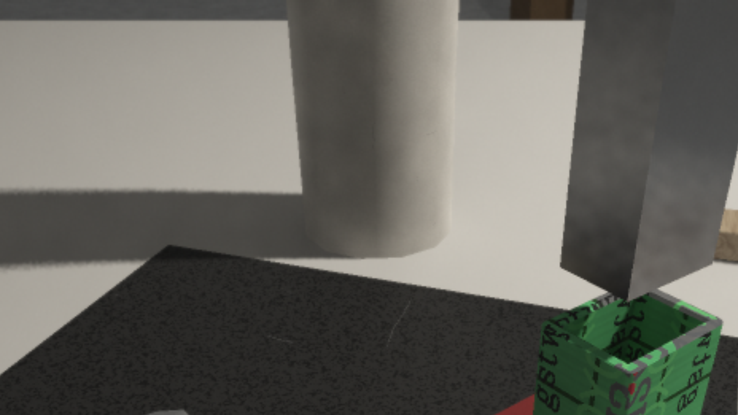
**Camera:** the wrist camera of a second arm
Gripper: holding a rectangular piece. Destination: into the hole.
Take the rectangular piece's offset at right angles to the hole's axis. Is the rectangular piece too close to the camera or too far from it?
Too close

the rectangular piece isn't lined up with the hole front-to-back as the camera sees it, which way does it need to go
back, away from the camera

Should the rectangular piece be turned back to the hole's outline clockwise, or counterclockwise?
counterclockwise

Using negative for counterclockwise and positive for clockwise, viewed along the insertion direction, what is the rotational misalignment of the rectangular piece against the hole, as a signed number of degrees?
+2°

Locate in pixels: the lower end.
(636, 265)

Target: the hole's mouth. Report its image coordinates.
(633, 322)

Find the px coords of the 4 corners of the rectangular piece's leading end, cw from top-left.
(559, 267), (644, 234), (712, 264), (627, 302)

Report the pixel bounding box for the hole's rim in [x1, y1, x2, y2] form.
[560, 287, 705, 361]

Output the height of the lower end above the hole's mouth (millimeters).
21 mm

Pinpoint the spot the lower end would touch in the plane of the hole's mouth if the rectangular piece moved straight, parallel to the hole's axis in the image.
(624, 334)
